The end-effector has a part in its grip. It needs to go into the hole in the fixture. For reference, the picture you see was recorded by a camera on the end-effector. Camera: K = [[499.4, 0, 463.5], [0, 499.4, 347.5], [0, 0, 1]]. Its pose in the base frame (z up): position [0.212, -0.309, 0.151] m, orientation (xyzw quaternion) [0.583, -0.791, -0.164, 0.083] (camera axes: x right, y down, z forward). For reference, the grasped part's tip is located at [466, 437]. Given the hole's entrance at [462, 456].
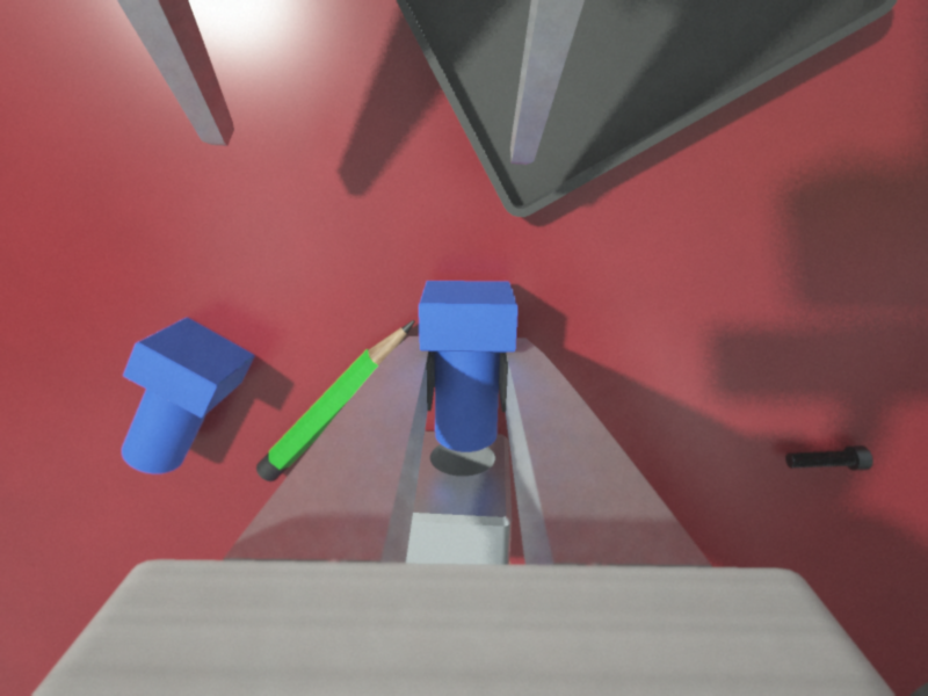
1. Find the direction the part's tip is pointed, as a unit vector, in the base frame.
[-0.95, 0.32, -0.01]
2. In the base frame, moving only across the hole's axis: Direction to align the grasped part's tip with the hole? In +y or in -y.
+y
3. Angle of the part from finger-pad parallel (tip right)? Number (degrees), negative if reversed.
0
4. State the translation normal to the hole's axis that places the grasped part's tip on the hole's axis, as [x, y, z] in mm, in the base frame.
[0.4, 1.2, -0.6]
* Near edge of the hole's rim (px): [461, 476]
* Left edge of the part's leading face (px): [439, 437]
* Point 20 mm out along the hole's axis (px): [462, 408]
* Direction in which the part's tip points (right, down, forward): [-0.01, 0.93, 0.37]
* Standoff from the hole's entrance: 8.6 mm
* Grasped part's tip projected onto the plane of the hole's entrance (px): [465, 458]
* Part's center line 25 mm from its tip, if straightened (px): [467, 374]
